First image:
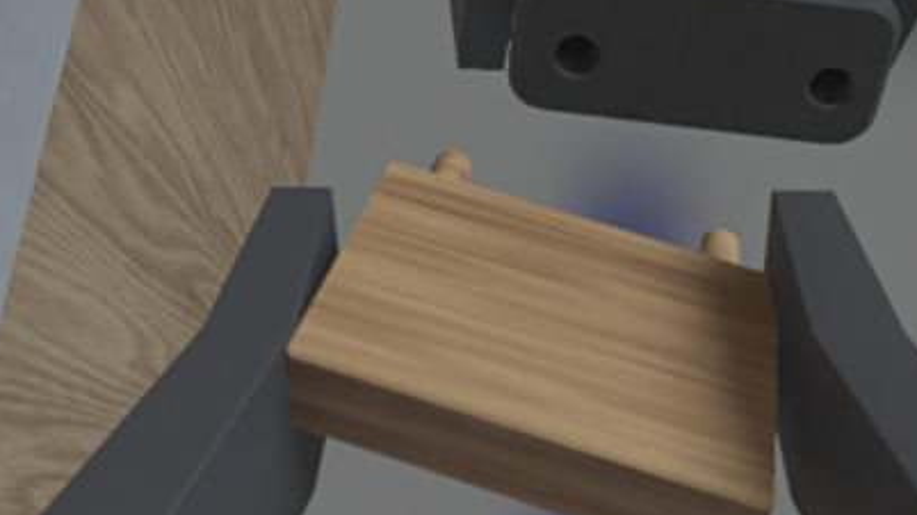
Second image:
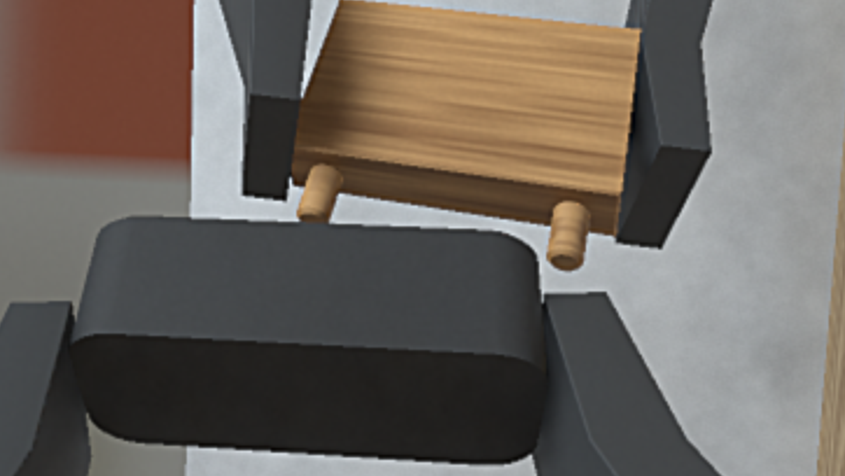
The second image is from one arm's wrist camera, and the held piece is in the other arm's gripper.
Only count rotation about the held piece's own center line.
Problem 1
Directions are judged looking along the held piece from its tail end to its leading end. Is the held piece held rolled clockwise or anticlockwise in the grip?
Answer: Clockwise
